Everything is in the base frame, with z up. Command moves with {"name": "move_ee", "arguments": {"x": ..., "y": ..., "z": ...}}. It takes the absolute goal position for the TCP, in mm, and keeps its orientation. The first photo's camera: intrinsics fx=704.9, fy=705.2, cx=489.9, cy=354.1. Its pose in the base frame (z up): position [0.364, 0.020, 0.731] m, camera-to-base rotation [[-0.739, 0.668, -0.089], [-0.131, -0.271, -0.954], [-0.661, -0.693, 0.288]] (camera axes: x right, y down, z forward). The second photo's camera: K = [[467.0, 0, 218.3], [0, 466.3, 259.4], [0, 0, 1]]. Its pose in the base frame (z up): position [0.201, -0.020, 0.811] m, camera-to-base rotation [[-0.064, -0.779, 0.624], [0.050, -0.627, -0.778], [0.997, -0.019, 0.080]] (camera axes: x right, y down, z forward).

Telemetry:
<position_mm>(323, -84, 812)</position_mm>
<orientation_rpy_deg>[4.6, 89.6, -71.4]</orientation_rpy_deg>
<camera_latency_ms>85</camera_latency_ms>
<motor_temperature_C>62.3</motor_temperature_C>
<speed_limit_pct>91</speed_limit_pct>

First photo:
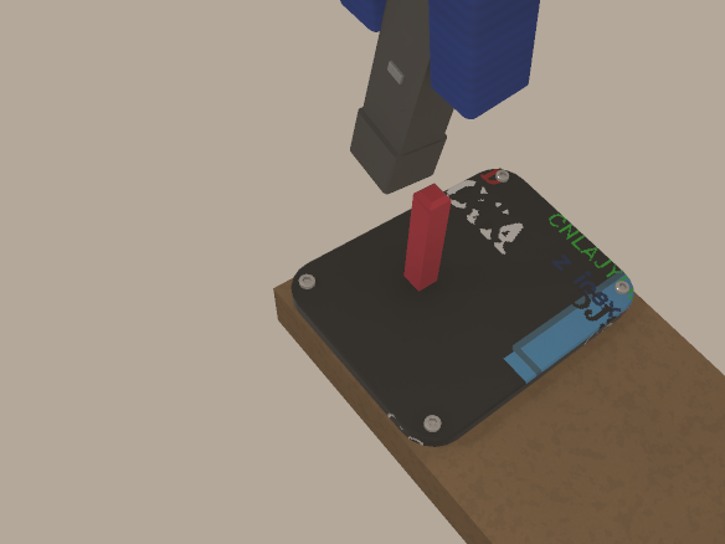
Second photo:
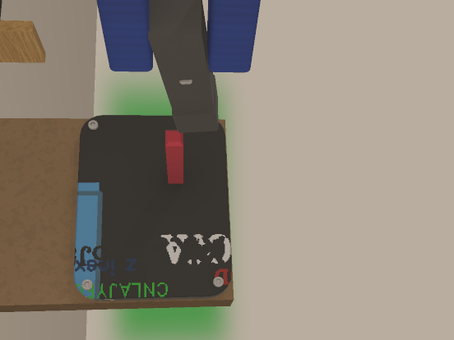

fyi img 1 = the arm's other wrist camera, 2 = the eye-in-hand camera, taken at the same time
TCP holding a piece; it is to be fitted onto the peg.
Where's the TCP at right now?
(323, -84, 812)
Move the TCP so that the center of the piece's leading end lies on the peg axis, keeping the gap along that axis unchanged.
{"name": "move_ee", "arguments": {"x": 318, "y": -86, "z": 804}}
